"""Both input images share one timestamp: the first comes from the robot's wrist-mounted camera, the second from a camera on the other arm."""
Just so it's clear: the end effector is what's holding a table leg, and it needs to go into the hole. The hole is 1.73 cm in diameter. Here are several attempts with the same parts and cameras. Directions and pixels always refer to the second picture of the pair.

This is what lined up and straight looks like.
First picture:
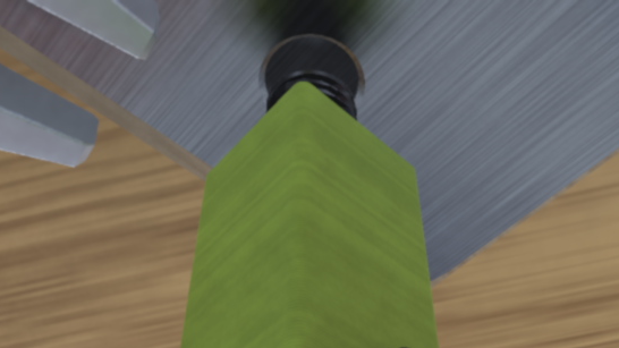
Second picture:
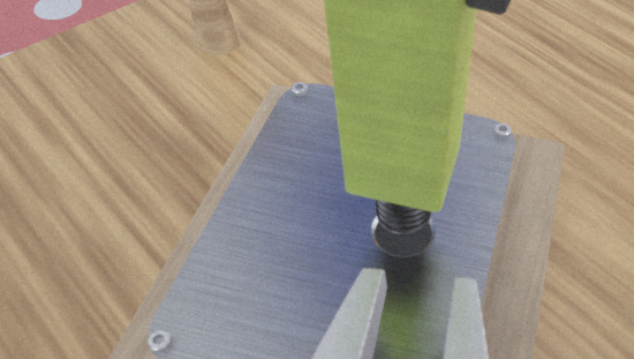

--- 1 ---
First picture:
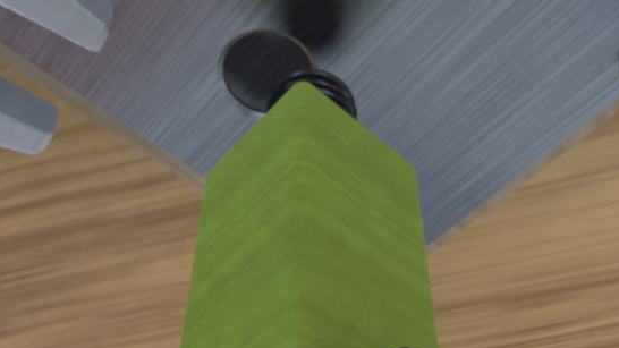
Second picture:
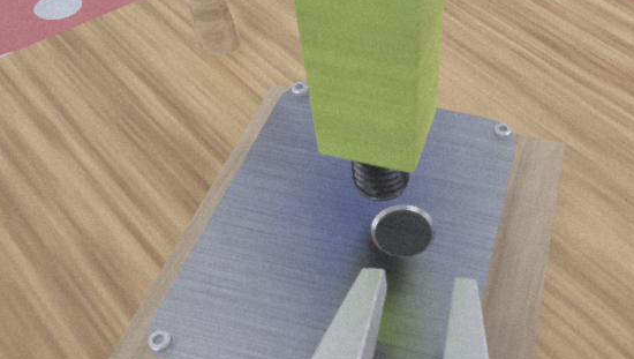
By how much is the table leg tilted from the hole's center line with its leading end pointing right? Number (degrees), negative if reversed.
0

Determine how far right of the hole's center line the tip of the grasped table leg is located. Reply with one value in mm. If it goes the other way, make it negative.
-6
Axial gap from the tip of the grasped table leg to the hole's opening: 15 mm
